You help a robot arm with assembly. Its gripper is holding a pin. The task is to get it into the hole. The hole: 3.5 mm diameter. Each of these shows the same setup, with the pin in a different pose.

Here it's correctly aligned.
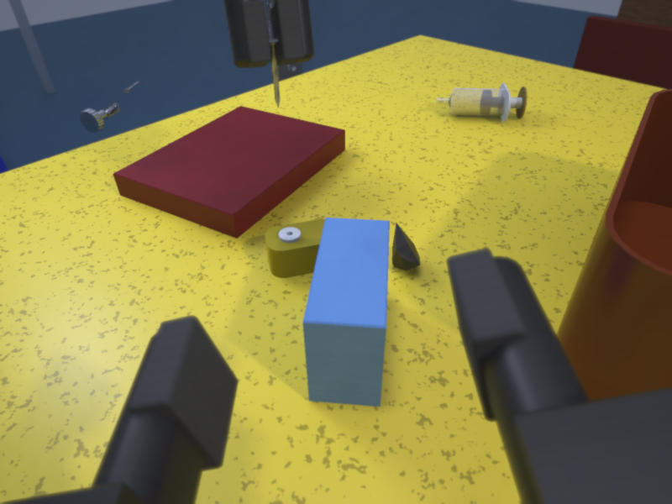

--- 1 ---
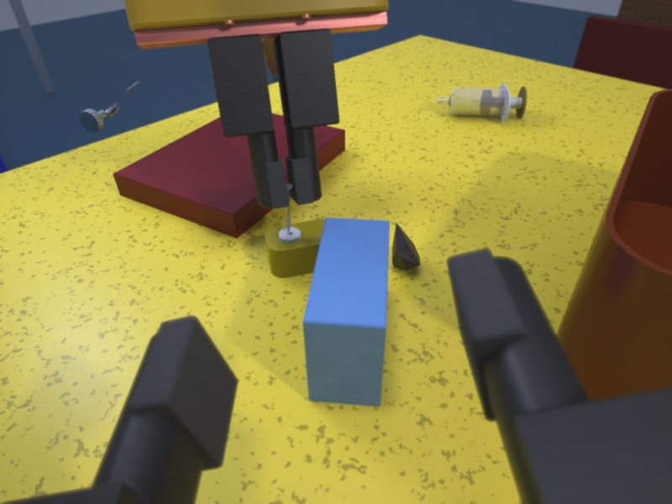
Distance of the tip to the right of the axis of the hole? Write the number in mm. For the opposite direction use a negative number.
-0.5

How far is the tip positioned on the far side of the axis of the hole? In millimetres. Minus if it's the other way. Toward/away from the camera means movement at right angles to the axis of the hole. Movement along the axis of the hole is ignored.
+1.5
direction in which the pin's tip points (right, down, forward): [-0.05, 0.77, 0.63]

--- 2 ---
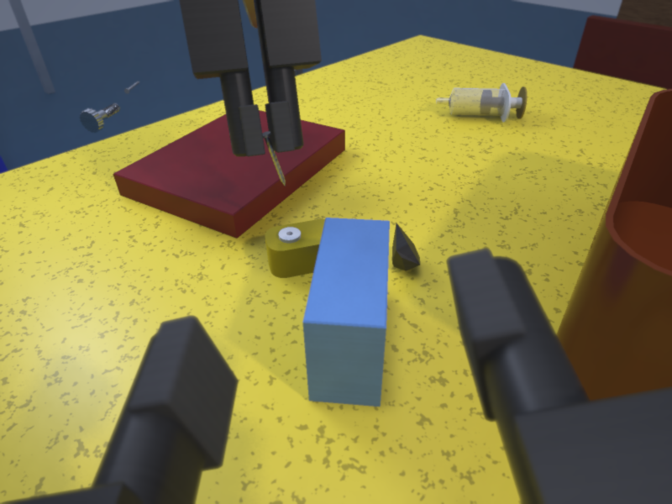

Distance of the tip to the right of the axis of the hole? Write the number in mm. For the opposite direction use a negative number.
-0.2

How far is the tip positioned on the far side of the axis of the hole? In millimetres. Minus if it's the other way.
+1.5
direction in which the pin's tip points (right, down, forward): [0.26, 0.78, 0.57]

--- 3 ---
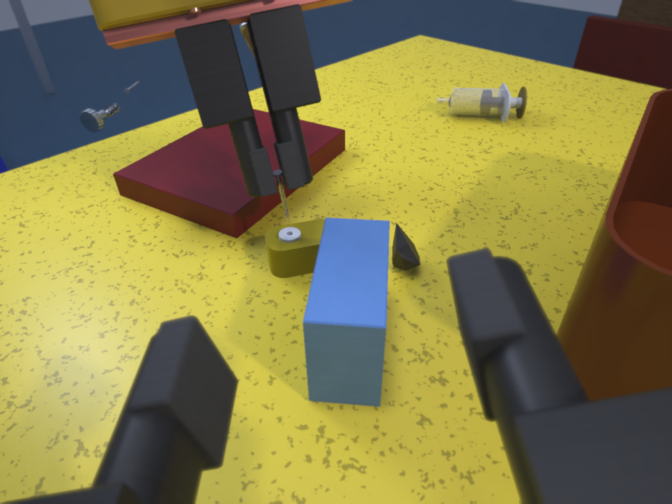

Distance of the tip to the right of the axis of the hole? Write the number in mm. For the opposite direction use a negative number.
-0.1

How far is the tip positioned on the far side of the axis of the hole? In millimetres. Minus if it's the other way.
+2.1
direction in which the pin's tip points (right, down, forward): [0.13, 0.77, 0.63]

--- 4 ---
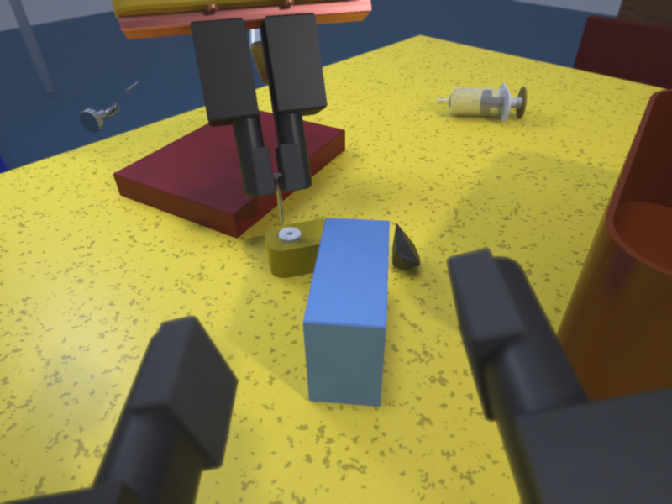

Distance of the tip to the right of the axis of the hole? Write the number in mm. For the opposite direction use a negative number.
-3.3

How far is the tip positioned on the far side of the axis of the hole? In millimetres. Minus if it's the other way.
-3.9
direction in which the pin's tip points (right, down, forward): [0.04, 0.85, 0.53]

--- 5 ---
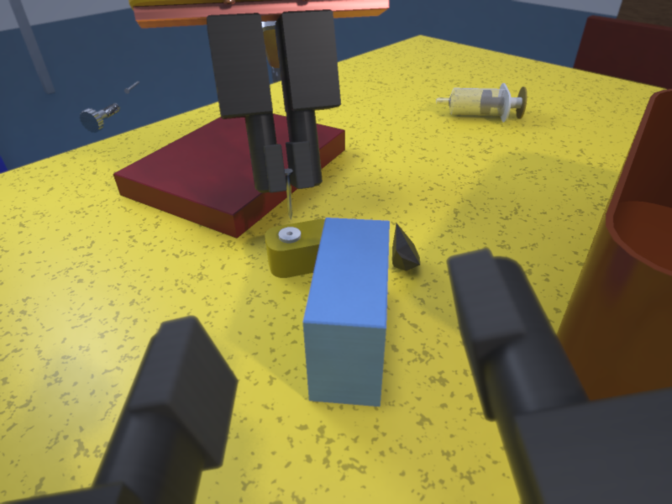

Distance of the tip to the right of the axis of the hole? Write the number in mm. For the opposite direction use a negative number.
+1.3

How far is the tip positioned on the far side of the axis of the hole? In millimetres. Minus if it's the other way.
+0.7
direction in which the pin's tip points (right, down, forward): [0.00, 0.81, 0.59]

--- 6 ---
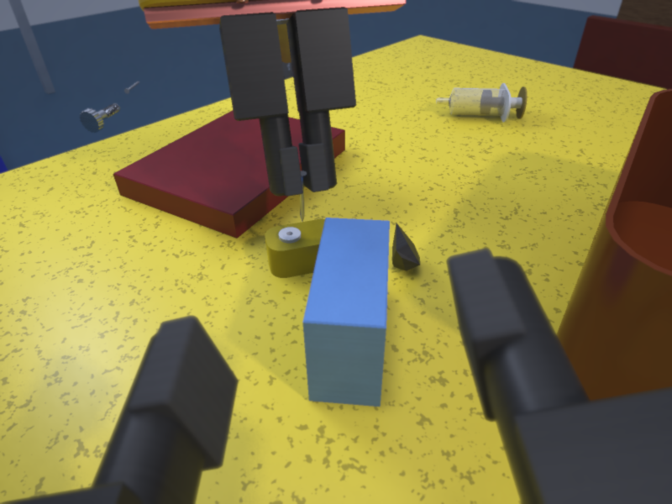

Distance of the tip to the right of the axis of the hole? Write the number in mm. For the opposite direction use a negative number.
+7.2

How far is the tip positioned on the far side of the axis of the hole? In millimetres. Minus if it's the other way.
-3.8
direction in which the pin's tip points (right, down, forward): [-0.03, 0.79, 0.62]

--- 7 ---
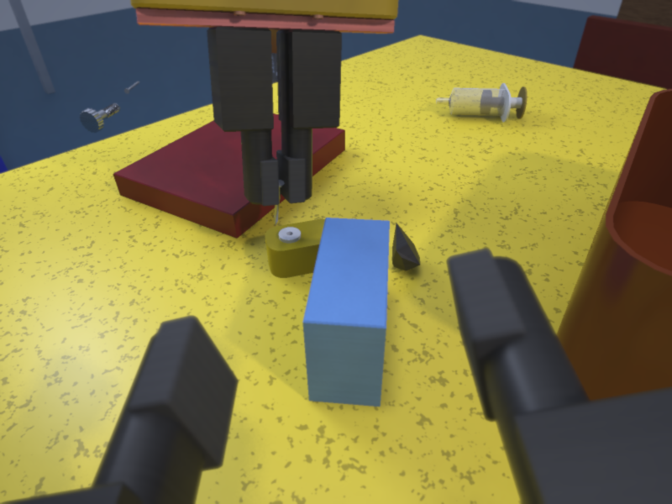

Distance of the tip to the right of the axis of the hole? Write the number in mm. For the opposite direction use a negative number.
-7.2

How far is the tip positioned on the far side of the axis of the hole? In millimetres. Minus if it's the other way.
+5.2
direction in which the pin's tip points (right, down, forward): [-0.16, 0.71, 0.68]
